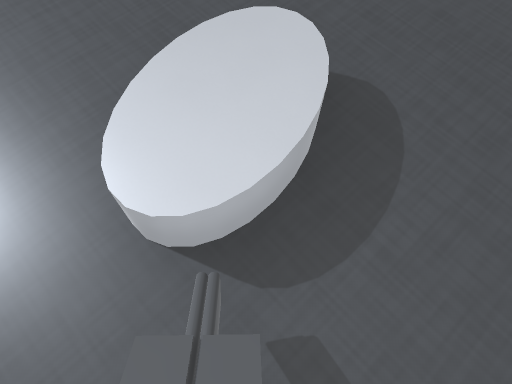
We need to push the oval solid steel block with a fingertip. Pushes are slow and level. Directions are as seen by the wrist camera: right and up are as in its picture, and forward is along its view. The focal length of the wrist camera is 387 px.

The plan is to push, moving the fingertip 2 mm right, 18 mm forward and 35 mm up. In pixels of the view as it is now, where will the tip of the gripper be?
(220, 177)

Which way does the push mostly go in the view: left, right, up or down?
up

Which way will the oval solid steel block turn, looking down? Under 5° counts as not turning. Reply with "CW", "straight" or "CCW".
straight
